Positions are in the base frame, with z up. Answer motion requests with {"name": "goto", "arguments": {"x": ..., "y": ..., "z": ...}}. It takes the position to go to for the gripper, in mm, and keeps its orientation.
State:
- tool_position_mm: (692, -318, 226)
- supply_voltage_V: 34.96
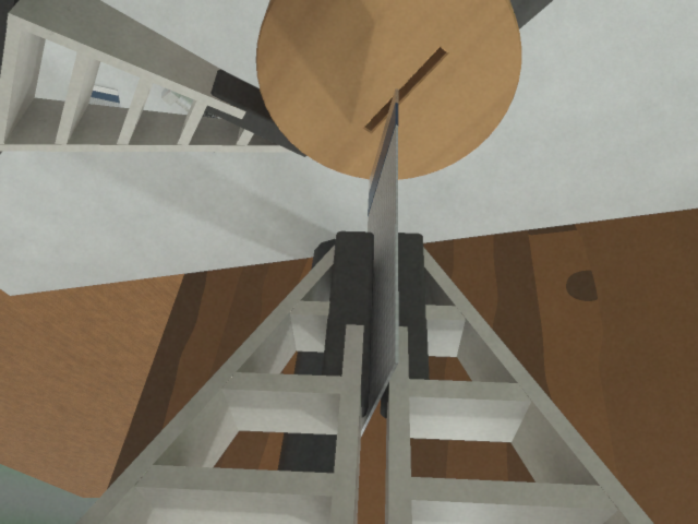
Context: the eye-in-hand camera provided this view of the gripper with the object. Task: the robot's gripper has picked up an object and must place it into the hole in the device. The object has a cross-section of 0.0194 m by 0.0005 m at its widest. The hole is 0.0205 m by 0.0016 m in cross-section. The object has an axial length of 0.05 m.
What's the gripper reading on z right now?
226
